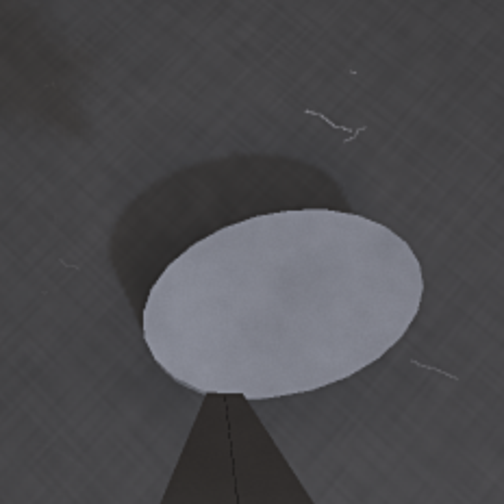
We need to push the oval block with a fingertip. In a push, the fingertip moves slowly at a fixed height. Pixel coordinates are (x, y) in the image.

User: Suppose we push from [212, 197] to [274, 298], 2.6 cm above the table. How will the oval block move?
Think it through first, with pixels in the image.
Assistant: In the image, it goes mostly down.
The center of mass is at [276, 307].
The push's line passes through the center of mass.
Pushing down, through the center of mass, slides it with almost no turn.
Answer: It slides along with almost no turn.
